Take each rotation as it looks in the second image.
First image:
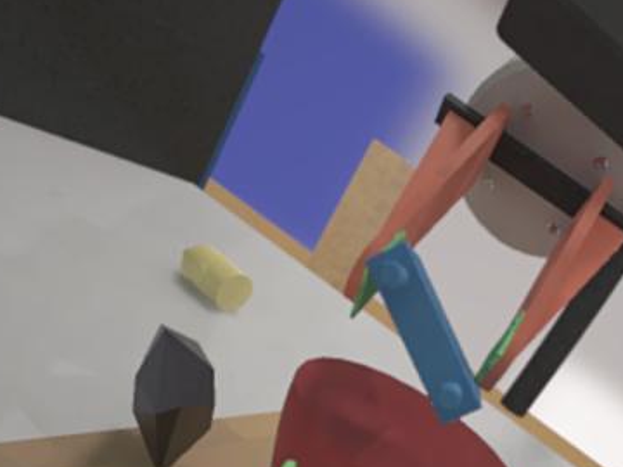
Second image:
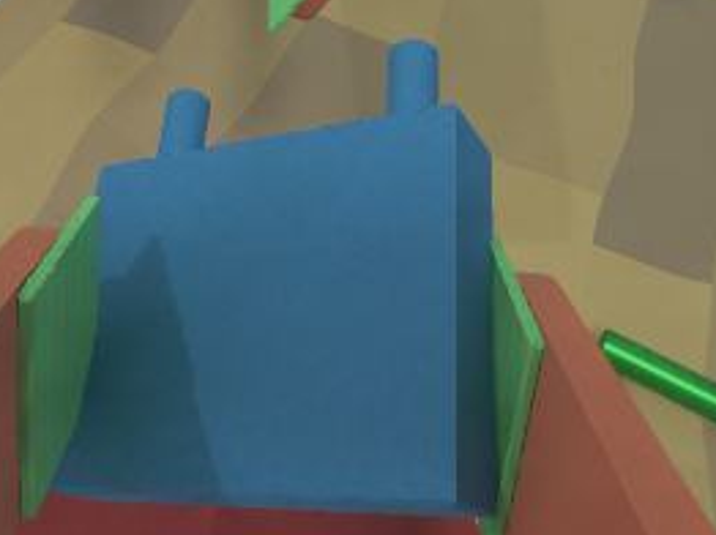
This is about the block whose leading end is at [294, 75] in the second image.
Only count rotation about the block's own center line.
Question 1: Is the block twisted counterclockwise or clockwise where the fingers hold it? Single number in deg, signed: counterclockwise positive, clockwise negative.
32
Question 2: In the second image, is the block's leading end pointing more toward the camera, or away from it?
Away
